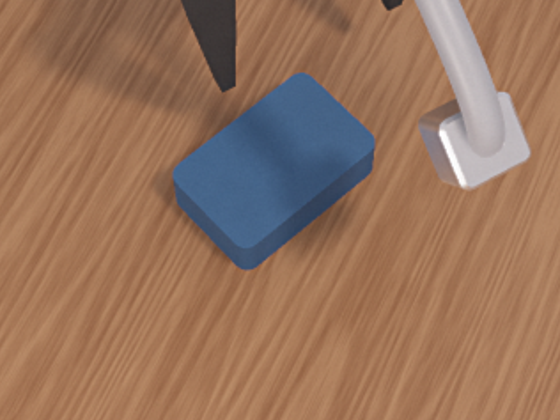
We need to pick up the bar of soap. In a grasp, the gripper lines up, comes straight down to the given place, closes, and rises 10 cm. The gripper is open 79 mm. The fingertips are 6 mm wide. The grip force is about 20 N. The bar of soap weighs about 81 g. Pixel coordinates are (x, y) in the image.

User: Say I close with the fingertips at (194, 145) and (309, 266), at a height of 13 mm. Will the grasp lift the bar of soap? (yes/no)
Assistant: yes
